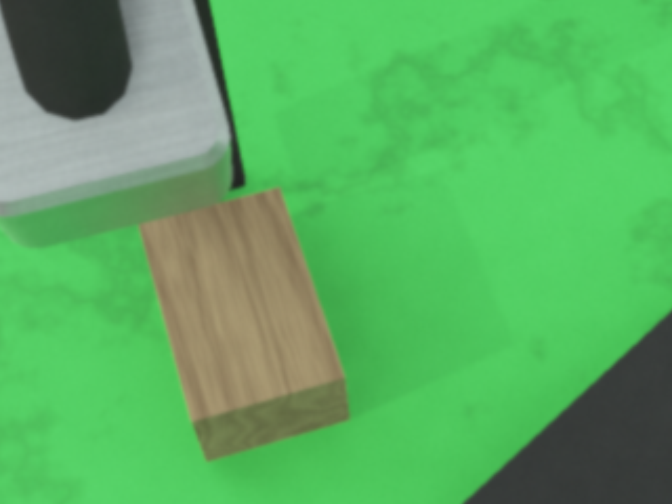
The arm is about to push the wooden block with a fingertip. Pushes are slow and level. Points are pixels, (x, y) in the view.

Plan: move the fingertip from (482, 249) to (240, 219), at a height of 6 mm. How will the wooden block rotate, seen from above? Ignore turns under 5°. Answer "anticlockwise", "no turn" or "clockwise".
anticlockwise
